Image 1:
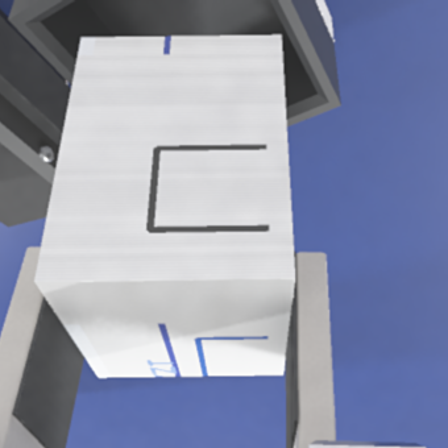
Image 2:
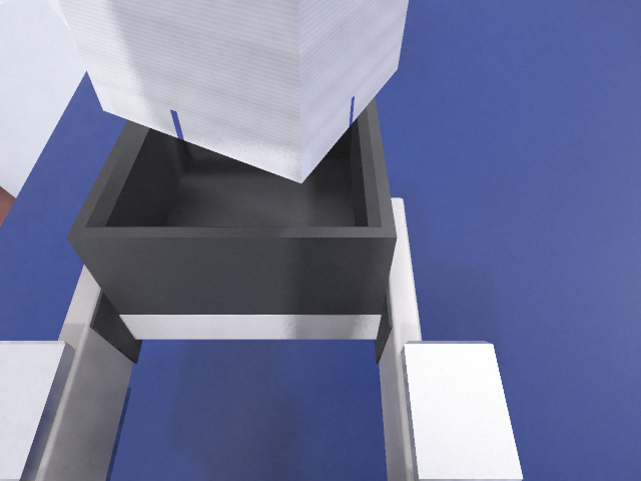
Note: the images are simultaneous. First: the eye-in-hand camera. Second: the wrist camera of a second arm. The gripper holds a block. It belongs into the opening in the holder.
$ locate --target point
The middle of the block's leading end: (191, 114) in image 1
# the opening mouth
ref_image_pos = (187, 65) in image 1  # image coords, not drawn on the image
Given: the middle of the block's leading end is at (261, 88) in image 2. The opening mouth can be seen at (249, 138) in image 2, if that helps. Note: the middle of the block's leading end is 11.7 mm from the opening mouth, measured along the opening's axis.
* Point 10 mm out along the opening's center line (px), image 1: (185, 95)
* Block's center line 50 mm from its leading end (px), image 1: (181, 308)
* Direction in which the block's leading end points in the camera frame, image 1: [-0.01, -0.89, 0.46]
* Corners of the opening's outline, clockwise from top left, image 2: (164, 81), (355, 81), (369, 218), (100, 218)
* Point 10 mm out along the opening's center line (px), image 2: (243, 94)
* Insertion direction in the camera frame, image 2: [0.00, 0.66, 0.75]
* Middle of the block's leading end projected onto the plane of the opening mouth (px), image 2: (267, 140)
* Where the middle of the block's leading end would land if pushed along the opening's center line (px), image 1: (193, 79)

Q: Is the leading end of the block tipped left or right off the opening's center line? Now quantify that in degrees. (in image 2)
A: Left, 1°

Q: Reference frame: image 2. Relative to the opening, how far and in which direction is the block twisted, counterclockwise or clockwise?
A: It's twisted 28° clockwise.

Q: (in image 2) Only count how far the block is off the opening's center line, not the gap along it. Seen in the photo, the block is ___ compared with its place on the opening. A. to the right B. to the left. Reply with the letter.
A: A

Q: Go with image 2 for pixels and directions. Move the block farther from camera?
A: Yes

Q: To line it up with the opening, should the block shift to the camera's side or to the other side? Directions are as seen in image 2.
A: the other side

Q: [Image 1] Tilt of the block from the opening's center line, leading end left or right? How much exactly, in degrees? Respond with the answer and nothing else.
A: Left, 1°

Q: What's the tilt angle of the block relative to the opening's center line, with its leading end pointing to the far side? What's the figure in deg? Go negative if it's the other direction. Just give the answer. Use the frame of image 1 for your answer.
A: -1

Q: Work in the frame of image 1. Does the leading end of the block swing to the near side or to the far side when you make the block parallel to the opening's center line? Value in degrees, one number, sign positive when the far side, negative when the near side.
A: 1
